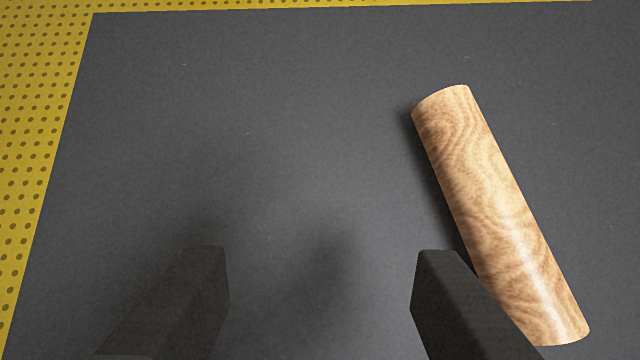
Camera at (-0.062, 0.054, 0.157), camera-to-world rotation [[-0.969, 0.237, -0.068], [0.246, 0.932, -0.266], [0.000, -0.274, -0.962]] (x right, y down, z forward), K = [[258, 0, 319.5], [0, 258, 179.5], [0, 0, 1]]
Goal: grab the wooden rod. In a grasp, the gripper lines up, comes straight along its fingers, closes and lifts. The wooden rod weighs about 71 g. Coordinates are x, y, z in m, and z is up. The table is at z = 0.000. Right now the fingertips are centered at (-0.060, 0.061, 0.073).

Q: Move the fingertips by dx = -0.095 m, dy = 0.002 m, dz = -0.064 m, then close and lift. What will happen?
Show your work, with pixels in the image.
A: Open fingertips: (434, 226) and (534, 228)
Their height above the table: 0.009 m
Way in: clear.
The fingers overlap it by 0.038 m from their tips.
Width at the pads: 0.042 m
Once gripped, the pads press on it head-on.
Weight: about 71 g
Center of mass: (484, 202)
The pads can hold that.
Answer: It's held firmly, and lifts cleanly.

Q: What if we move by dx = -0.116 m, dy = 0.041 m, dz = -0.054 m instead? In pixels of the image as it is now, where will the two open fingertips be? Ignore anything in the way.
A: (511, 291) and (626, 293)

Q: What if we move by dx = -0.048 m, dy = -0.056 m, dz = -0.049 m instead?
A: (328, 143) and (429, 145)
